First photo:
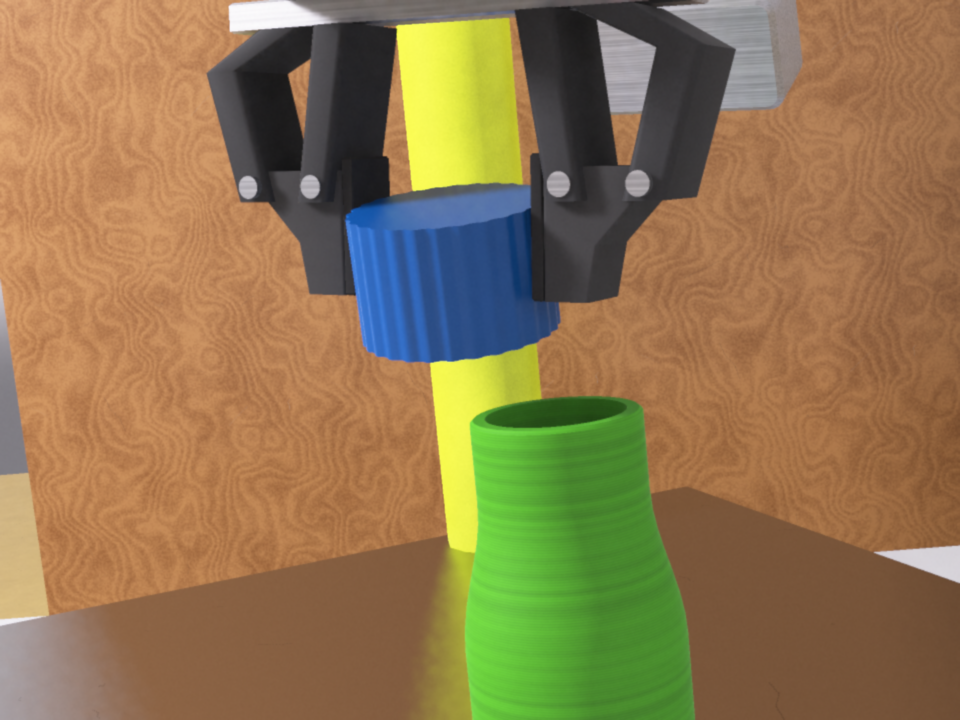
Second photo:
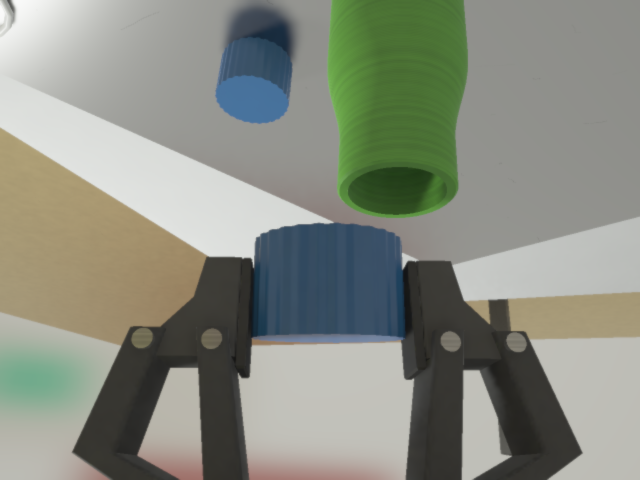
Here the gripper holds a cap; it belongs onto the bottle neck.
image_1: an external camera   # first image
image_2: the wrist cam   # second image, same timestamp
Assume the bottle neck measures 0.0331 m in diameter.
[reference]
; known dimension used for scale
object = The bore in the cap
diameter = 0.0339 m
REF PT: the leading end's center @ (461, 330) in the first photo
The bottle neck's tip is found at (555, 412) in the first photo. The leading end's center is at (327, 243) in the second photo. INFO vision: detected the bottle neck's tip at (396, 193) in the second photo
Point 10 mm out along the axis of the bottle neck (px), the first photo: (550, 360)
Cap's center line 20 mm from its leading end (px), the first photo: (449, 230)
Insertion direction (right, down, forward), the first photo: [0.10, 0.98, 0.15]
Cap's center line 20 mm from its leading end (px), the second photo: (327, 319)
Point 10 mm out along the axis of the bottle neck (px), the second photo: (396, 225)
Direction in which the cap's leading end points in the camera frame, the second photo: [0.01, -0.97, 0.25]
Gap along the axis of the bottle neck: 16.3 mm
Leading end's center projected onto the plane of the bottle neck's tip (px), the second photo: (330, 189)
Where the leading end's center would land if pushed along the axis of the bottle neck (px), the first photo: (469, 413)
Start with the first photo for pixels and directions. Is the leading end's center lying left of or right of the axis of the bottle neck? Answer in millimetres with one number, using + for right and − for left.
-16.4
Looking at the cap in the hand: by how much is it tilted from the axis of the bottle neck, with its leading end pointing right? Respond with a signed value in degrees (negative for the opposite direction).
1
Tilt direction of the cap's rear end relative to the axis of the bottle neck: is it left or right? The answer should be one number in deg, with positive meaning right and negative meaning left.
-1
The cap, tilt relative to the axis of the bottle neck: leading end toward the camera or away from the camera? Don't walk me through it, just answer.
Away
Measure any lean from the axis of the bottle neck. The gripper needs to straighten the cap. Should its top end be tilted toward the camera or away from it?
away
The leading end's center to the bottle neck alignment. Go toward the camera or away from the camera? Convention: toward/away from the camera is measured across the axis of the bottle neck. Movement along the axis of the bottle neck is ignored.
Toward
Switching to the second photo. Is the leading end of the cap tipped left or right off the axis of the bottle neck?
Left
